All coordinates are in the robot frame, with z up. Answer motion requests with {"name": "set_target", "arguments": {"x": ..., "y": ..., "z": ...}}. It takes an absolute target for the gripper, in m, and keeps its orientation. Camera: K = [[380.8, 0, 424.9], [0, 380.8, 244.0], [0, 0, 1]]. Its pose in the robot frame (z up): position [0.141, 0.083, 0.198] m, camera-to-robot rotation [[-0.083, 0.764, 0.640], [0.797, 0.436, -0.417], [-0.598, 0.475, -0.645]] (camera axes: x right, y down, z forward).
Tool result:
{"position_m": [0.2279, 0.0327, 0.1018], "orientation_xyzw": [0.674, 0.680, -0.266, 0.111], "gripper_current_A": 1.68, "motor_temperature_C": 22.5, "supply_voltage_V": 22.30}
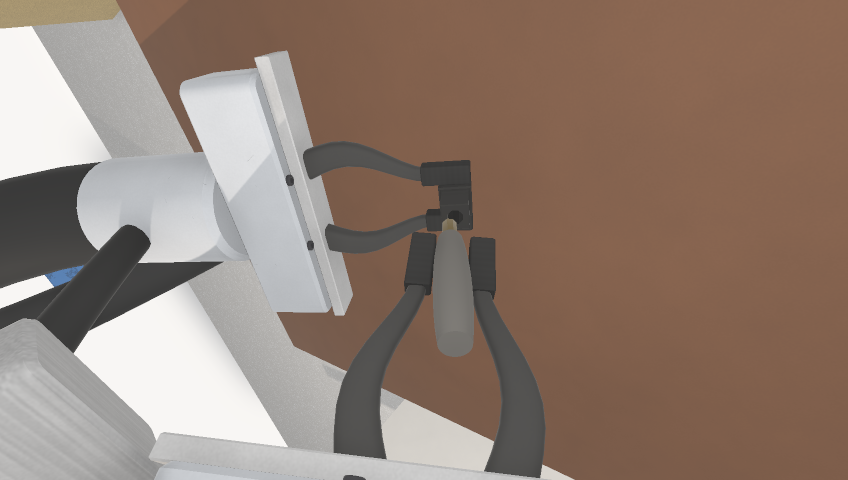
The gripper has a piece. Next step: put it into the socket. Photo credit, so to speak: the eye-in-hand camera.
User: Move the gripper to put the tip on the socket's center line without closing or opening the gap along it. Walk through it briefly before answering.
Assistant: Now at [0.2279, 0.0327, 0.1018]
Move by [-0.0004, 0.0019, -0.0012]
x: 0.2279 - 0.0004 = 0.2275
y: 0.0327 + 0.0019 = 0.0346
z: 0.1018 - 0.0012 = 0.1006
Final answer: {"name": "set_target", "arguments": {"x": 0.2275, "y": 0.0346, "z": 0.1006}}

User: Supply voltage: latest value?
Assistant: 22.30 V

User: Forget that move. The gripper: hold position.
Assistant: {"name": "set_target", "arguments": {"x": 0.2279, "y": 0.0327, "z": 0.1018}}
